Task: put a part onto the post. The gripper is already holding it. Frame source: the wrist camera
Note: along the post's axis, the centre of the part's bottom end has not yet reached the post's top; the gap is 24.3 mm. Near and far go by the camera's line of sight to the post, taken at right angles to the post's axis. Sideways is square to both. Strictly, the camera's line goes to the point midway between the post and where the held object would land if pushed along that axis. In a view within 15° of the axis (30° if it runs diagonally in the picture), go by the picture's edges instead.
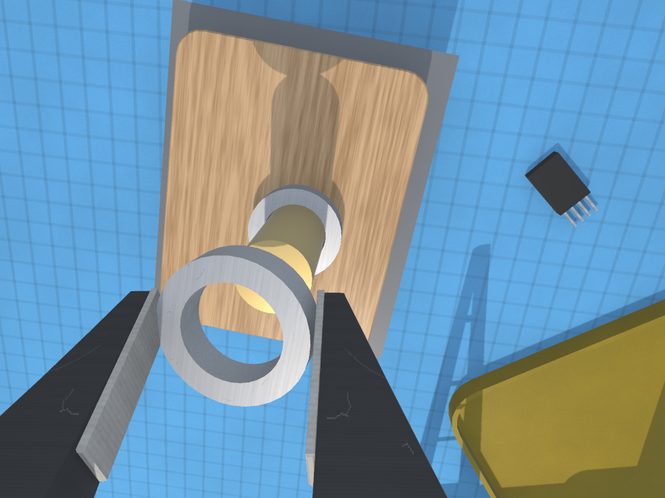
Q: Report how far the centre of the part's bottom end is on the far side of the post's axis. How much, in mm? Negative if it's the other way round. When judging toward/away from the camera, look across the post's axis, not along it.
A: -0.4
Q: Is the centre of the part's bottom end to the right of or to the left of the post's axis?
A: left
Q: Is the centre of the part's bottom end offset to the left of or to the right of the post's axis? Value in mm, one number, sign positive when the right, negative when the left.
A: -1.2
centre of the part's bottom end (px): (245, 318)
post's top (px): (272, 277)
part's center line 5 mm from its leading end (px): (236, 328)
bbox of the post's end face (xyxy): [233, 240, 312, 313]
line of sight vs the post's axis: 25°
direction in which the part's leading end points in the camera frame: [0.20, -0.26, 0.94]
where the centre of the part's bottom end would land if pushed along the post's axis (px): (269, 274)
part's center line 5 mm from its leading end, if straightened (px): (239, 330)
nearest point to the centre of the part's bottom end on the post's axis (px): (250, 322)
